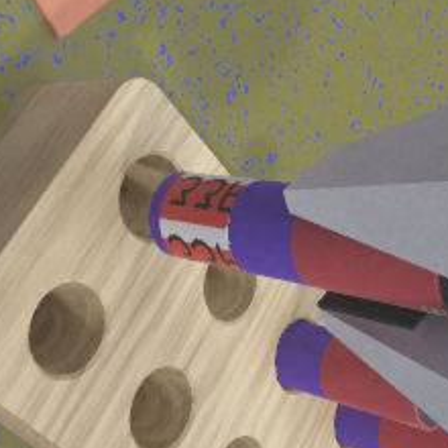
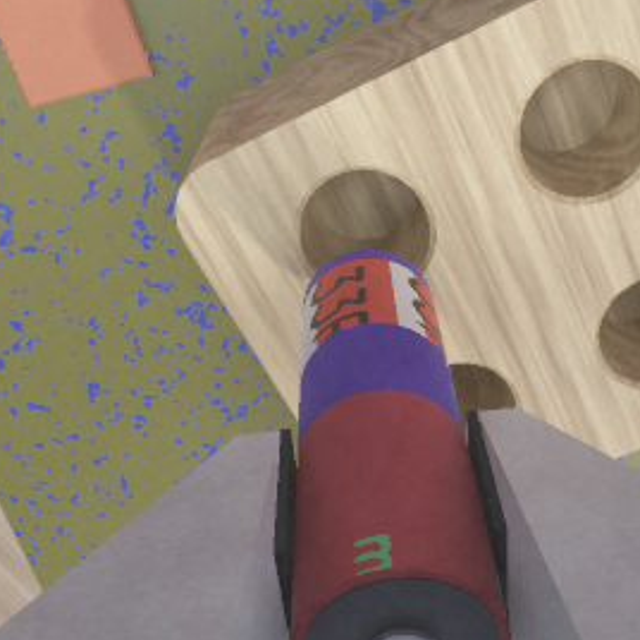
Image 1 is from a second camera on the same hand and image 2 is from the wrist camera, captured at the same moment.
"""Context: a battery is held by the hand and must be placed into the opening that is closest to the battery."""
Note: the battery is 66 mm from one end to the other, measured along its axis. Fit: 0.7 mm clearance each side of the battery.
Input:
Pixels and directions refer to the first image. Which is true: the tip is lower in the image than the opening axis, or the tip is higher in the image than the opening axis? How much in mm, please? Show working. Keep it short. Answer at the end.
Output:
Tip at (179, 213), opening at (154, 196)
Gap along the axis ≈ 13.6 mm
Pushed straight in, it lands at (138, 208)
Its miss has a component of 13.5 px toward the bottom of the picture
Scale that way ≈ 4.39 px/mm
Offset = 13.5 / 4.39 = 3.1 mm
Answer: Lower, 3.1 mm
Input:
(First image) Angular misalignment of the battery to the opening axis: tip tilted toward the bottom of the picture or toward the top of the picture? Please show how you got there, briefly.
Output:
Tip at (179, 213)
30 mm back along its center line: (289, 231)
If it were straight, that would be at (288, 227)
The difference has a component of 4.2 px toward the bottom of the picture
At about 5.37 px/mm, that's 4.2 / 5.37 = 0.8 mm
Its back end leans asin(0.8 / 30) = 2° that way, so its tip points toward the top of the picture
Answer: Up
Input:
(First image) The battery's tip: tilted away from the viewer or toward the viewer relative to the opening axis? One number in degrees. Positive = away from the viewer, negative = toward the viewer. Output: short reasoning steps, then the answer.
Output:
If it were straight, the battery would be seen about 43° from end-on
It's seen about 44° from end-on
Its back end leans 44 - 43 = 1° away from the viewer, so its tip points toward the viewer
Answer: -1
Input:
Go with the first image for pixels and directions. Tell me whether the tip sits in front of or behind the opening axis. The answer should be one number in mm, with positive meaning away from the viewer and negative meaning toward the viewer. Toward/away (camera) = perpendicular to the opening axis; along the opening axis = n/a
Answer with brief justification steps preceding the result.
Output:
The first image: tip at (179, 213), opening at (154, 196)
The second image: tip at (368, 309), opening at (365, 236)
Let g be the gap along the axis, d the offset away from the first image's camera, and s the offset downward in the first image
s ≈ 3.1 mm
In the first image it looks 5.6 mm out along the axis: 0.66 g + 0.75 d - 0.01 s = 5.6
In the second image it looks 10.0 mm out along the axis: 0.36 g - 0.79 d + 0.5 s = 10.0
Solving: g = 13.6 mm, d = -4.5 mm
Answer: -4.5
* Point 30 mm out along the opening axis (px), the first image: (252, 207)
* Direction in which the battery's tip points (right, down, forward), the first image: [-0.69, -0.04, 0.73]
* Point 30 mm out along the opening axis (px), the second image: (367, 327)
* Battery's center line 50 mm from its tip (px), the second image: (390, 537)
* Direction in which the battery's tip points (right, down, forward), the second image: [-0.09, -0.53, 0.84]
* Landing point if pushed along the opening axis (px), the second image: (367, 270)
